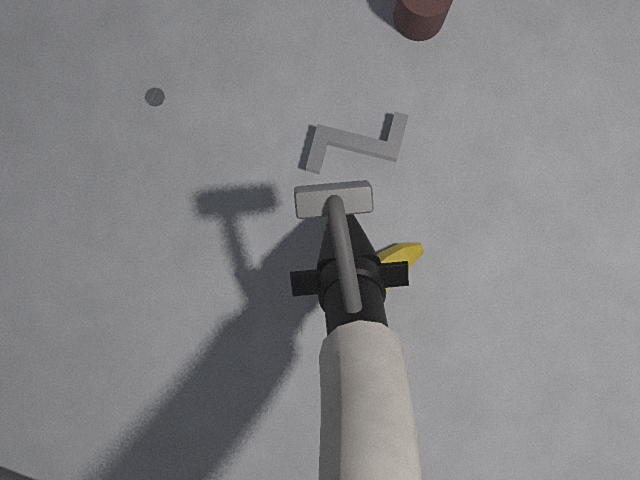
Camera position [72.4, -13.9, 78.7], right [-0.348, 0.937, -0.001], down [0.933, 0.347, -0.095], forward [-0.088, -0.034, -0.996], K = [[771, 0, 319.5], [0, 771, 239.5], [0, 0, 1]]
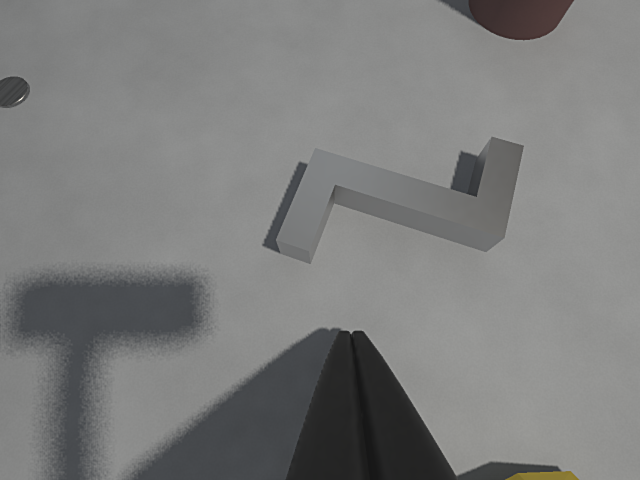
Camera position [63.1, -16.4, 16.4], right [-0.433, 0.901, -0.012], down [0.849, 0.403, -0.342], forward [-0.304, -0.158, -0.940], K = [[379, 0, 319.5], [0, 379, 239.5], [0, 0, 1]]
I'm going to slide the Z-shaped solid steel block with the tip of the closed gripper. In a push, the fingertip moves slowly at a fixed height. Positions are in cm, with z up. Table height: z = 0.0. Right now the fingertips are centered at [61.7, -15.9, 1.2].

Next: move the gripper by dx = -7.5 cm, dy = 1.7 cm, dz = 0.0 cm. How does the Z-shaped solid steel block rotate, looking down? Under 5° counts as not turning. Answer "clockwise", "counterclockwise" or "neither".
counterclockwise
